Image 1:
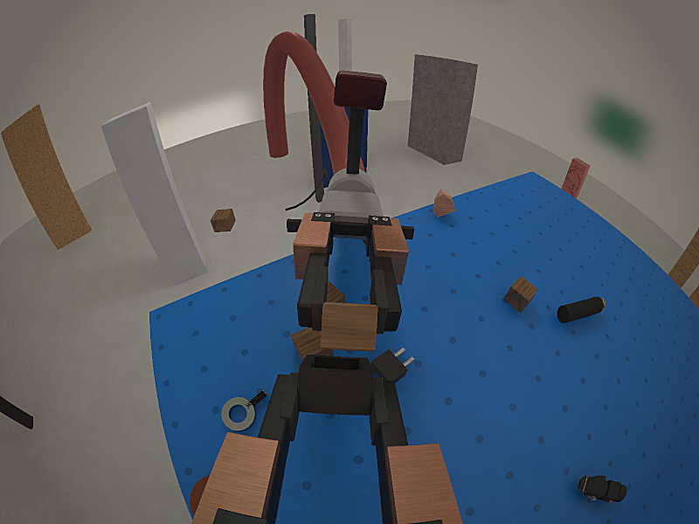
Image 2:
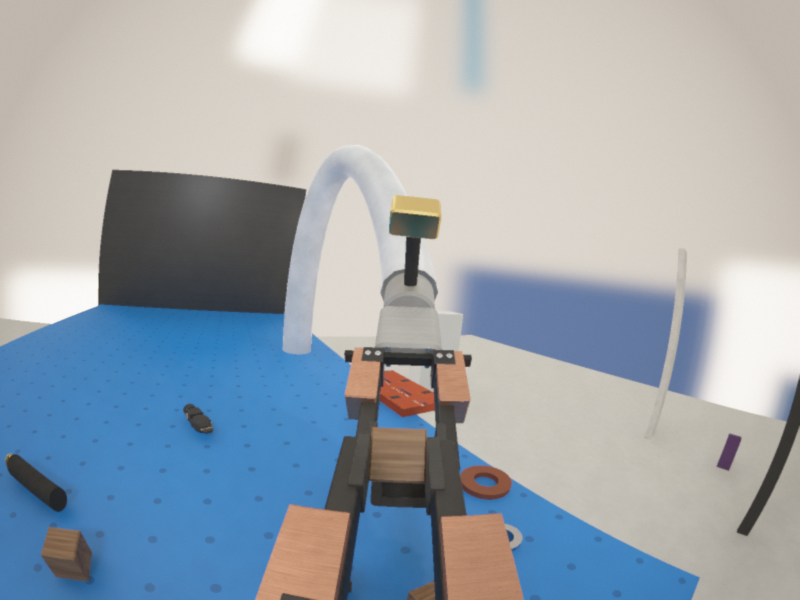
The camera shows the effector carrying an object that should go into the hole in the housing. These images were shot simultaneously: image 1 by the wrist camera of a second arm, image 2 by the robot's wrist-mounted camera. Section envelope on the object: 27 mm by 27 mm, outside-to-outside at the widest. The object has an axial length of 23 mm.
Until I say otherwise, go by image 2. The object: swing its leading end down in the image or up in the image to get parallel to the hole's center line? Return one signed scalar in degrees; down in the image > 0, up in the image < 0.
0
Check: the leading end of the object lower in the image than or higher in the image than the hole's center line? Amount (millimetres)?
9 mm higher
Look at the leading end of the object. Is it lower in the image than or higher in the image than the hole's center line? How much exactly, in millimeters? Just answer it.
9 mm higher
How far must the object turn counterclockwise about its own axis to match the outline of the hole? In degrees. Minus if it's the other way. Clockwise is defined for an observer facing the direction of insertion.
0
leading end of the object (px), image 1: (347, 346)
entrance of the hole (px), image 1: (336, 363)
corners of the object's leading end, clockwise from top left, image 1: (325, 341), (368, 343), (373, 351), (322, 348)
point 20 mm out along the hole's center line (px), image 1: (338, 328)
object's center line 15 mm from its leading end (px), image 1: (348, 318)
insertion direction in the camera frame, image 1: [-0.05, 0.99, -0.14]
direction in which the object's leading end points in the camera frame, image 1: [-0.05, 0.99, -0.14]
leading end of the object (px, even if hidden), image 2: (397, 458)
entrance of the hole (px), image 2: (406, 475)
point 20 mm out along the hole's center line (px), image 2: (407, 473)
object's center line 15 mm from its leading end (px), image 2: (398, 456)
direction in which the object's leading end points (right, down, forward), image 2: [-0.01, 0.55, 0.83]
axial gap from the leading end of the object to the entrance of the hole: 12 mm
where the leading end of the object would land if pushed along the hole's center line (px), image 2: (397, 460)
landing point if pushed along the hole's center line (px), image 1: (346, 367)
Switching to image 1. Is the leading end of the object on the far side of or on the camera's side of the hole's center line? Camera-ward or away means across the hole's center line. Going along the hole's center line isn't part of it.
camera's side
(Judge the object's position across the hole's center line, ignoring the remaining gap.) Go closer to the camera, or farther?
Farther.
